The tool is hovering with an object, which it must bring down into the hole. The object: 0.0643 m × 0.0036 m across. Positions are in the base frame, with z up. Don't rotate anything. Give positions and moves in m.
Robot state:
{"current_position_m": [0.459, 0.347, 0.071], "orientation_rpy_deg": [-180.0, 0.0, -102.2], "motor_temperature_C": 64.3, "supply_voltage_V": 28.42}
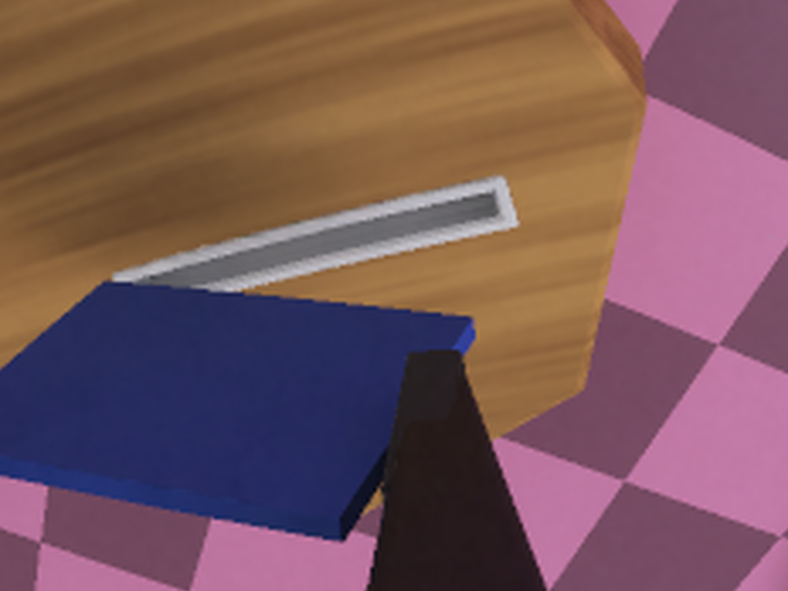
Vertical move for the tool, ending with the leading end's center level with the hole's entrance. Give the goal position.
[0.459, 0.347, 0.056]
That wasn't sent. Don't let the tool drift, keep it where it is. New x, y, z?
[0.459, 0.347, 0.071]
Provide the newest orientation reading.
[-180.0, 0.0, -102.2]
